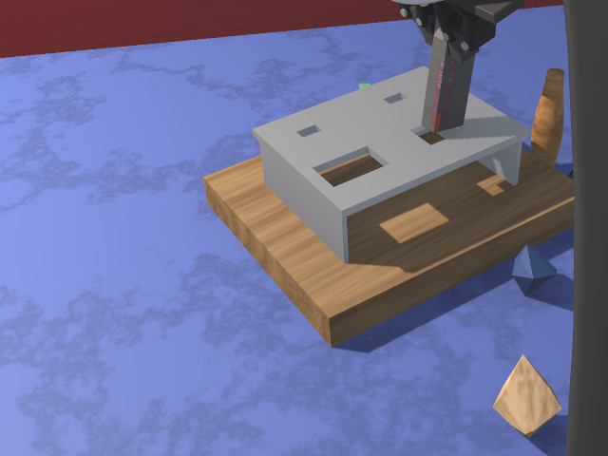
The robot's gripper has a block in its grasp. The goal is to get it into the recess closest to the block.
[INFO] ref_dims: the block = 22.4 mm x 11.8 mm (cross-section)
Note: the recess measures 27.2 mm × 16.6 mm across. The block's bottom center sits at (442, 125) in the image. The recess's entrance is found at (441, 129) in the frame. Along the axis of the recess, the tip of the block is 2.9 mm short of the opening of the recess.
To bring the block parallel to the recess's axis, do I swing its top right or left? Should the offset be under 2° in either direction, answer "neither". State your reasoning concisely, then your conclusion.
Bottom at (442, 125)
30 mm back along its center line: (449, 79)
If it were straight, that would be at (443, 81)
The difference has a component of 5.4 px right
At about 1.76 px/mm, that's 5.4 / 1.76 = 3.1 mm
Its top leans asin(3.1 / 30) = 6° that way, so its bottom points left
Answer: Left
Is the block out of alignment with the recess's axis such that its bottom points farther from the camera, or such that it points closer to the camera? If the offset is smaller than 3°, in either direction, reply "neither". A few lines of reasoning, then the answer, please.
Bottom at (442, 125)
30 mm back along its center line: (449, 79)
If it were straight, that would be at (443, 81)
The difference has a component of 2.1 px farther from the camera
At about 0.84 px/mm, that's 2.1 / 0.84 = 2.5 mm
Its top leans asin(2.5 / 30) = 5° that way, so its bottom points closer to the camera
Answer: Closer
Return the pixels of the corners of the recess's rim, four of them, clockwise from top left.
(414, 130), (450, 116), (467, 127), (431, 142)
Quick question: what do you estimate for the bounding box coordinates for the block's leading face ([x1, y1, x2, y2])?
[422, 118, 461, 133]
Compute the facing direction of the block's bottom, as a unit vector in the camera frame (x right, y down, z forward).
[-0.04, 0.82, 0.58]
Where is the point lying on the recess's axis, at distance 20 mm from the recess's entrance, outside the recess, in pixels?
(442, 99)
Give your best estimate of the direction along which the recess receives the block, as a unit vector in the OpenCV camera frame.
[0.08, 0.78, 0.63]
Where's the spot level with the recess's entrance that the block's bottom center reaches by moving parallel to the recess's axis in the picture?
(441, 130)
